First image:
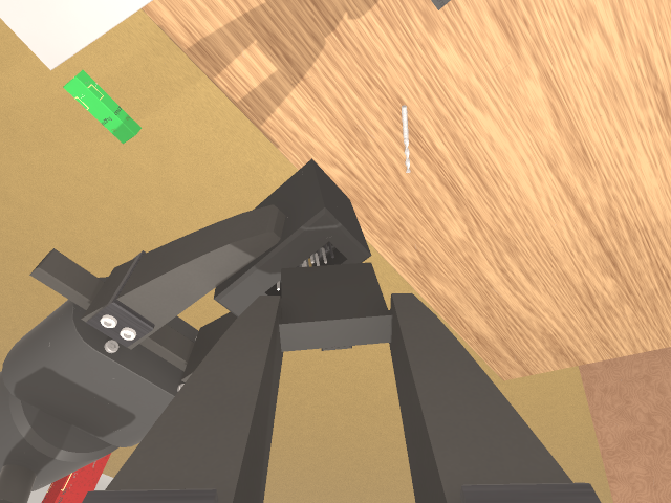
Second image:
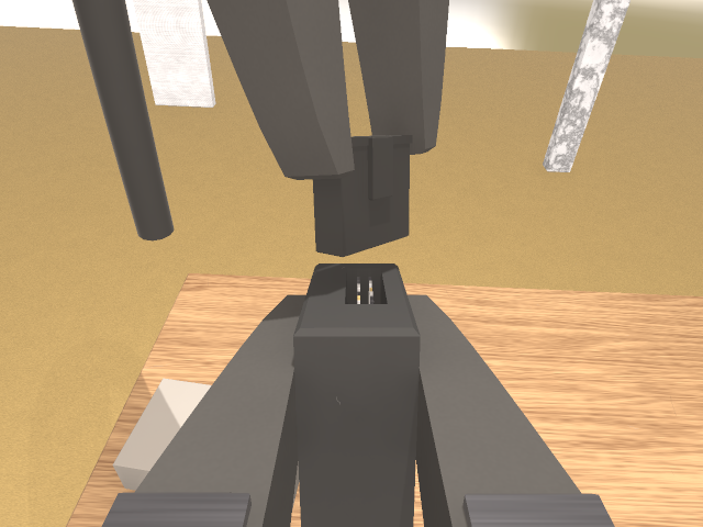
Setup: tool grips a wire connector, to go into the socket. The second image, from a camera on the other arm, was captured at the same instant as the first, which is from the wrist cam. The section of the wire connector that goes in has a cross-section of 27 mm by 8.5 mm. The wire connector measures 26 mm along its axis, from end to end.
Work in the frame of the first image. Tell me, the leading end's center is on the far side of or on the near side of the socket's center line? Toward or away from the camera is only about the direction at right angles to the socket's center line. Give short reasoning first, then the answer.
The first image: leading end at x=326, y=276, socket at x=305, y=276
The second image: leading end at x=365, y=243, socket at x=364, y=284
Let g be the gap along the axis, d the offset away from the first image's camera, and s the offset to the right in the first image
s ≈ 6.5 mm
In the first image it looks 1.1 mm out along the axis: 0.56 g + 0.83 d - 0.03 s = 1.1
In the second image it looks 10.2 mm out along the axis: 0.95 g - 0.16 d + 0.26 s = 10.2
Solving: g = 8.3 mm, d = -4.0 mm
Answer: near side
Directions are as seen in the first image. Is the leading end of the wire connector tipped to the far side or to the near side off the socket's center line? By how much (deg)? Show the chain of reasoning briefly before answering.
If it were straight, the wire connector would be seen about 34° from end-on
It's seen about 34° from end-on
Its rear end leans 34 - 34 = 0°
Answer: 0 degrees
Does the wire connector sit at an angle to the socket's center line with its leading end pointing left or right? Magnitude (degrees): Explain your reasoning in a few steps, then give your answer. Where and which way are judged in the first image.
Leading end at x=326, y=276
20 mm back along its center line: x=334, y=318
If it were straight, that would be at x=335, y=318
The difference has a component of 1.1 px left
At about 3.78 px/mm, that's 1.1 / 3.78 = 0.3 mm
Its rear end leans asin(0.3 / 20) = 1° that way, so its leading end points right
Answer: right, 1 degree
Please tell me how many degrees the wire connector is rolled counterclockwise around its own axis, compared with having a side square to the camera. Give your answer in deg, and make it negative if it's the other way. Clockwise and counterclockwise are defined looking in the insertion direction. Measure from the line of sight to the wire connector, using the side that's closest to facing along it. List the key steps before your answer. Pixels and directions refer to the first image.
Across its leading end, its midline runs from x=282, y=280 to x=370, y=273
Square to the camera, that would run from x=282, y=284 to x=370, y=268
So it's rolled about 7° clockwise
Answer: -7
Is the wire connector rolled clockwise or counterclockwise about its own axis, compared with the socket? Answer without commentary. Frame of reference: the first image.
clockwise
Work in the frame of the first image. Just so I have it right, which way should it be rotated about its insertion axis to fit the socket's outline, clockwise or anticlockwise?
Anticlockwise
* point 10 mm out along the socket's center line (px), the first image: x=308, y=294
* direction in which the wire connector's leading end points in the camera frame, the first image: [-0.11, -0.50, 0.86]
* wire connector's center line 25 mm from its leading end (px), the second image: x=363, y=141
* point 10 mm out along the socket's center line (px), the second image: x=365, y=243
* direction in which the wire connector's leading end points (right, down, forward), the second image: [0.02, 0.96, 0.27]
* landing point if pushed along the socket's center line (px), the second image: x=365, y=275
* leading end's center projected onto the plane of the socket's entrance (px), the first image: x=323, y=262
